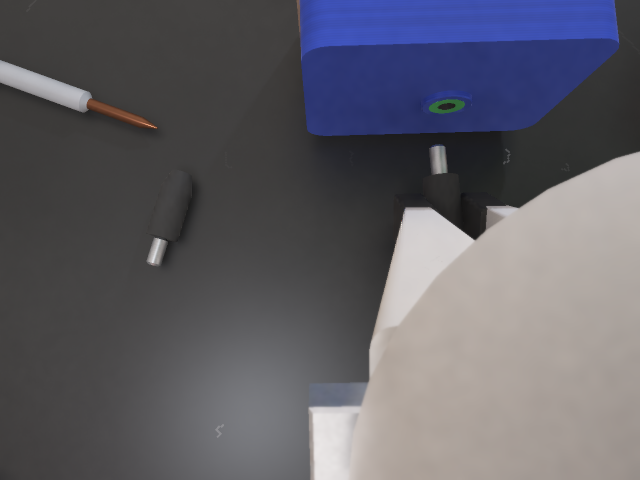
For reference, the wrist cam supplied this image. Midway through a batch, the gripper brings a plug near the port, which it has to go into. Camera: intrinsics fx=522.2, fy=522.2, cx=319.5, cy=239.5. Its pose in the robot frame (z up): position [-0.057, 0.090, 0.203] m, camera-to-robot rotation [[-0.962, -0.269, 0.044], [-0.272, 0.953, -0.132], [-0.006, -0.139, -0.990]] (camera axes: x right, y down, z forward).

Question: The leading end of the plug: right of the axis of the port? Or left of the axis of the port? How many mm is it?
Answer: left, 4 mm

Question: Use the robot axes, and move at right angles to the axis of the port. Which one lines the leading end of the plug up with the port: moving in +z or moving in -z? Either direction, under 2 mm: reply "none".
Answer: +z

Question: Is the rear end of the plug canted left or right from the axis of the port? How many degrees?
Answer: right, 2°

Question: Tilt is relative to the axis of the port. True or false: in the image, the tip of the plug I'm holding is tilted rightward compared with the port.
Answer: False

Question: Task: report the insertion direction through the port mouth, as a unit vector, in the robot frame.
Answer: [0.30, -0.95, 0.00]

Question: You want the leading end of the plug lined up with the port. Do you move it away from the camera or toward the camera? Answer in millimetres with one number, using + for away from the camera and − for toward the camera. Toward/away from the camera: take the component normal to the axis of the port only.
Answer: -5

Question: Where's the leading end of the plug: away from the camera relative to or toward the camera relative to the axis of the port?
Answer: away

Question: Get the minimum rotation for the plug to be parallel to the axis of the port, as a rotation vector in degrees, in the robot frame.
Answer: [1, 0, -2]
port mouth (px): (446, 106)
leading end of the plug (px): (436, 146)
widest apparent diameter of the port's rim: 18 px
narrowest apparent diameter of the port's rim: 7 px
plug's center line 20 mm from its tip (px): (442, 203)
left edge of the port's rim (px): (437, 107)
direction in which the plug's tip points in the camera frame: [-0.07, -0.99, 0.12]
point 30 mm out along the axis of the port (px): (452, 195)
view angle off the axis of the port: 69°
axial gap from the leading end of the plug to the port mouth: 12 mm
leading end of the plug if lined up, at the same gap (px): (448, 140)
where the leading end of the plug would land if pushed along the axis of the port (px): (434, 113)
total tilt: 3°
